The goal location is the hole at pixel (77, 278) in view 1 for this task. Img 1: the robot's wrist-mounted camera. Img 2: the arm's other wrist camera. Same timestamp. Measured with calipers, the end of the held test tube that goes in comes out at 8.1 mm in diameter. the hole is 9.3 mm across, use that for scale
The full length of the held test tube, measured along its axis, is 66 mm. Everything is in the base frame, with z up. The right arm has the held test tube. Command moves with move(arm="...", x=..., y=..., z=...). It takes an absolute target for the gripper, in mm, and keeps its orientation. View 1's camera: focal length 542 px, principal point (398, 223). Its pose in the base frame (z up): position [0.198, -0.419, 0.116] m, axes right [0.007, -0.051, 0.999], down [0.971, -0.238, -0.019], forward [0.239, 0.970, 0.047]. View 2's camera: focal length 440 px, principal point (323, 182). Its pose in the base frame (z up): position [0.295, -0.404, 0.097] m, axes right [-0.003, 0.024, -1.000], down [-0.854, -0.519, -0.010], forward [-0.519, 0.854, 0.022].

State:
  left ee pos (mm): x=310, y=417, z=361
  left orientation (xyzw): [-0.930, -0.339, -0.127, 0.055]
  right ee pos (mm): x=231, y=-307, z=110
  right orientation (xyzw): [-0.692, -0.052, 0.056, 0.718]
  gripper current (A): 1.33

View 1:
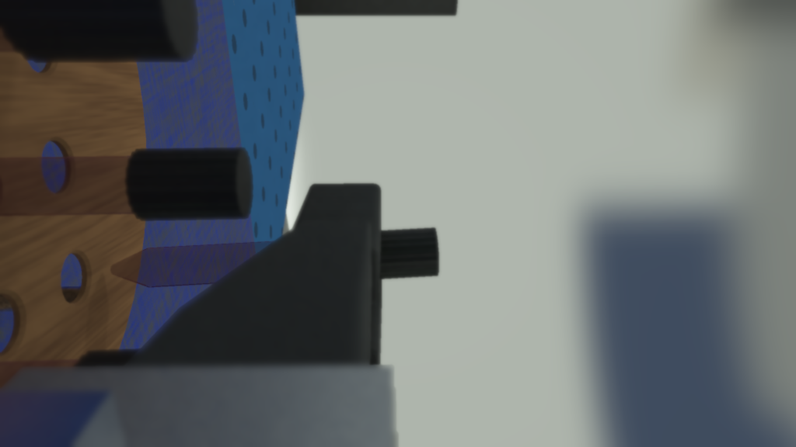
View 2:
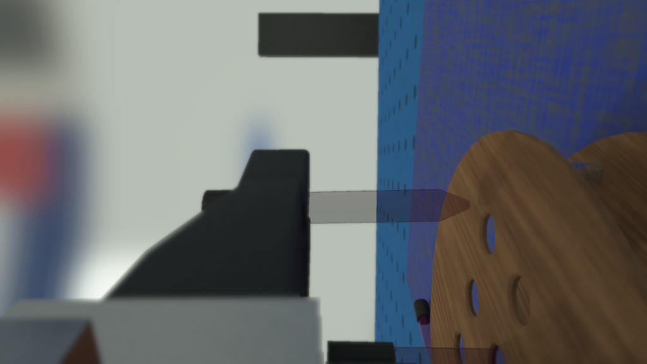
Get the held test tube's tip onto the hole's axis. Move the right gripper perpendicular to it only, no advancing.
move(arm="right", x=229, y=-317, z=110)
